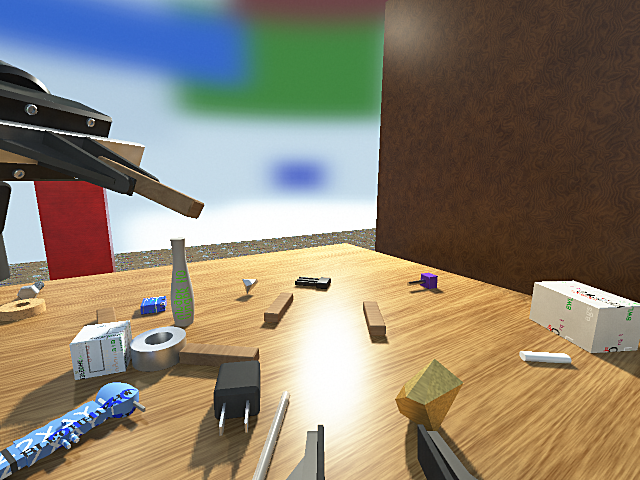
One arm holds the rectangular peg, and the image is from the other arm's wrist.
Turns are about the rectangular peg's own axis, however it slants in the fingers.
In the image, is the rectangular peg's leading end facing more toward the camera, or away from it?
Toward
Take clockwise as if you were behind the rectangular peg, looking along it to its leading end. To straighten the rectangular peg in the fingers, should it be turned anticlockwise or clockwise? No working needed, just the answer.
Clockwise
